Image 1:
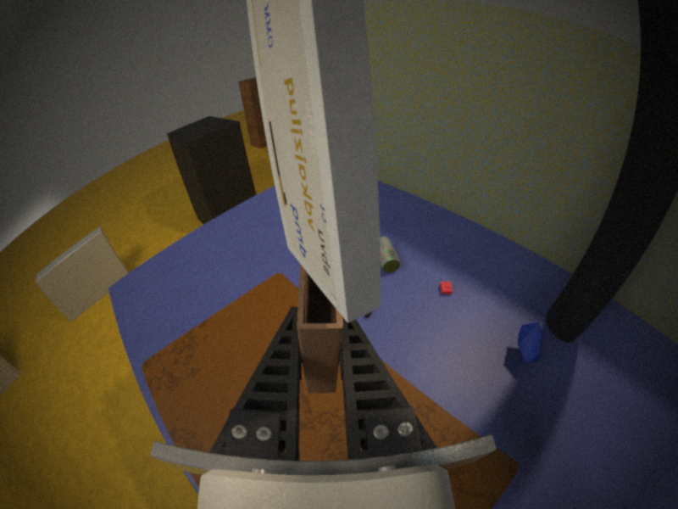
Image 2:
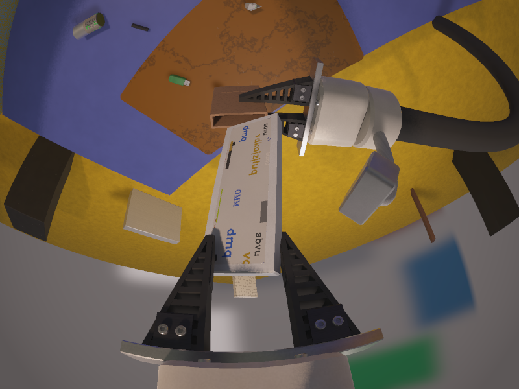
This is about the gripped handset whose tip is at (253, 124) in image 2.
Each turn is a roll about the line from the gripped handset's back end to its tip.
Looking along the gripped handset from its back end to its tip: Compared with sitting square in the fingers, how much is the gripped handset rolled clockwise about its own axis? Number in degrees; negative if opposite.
-26

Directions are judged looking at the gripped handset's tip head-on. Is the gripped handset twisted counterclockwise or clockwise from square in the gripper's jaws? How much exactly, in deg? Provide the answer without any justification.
26° clockwise
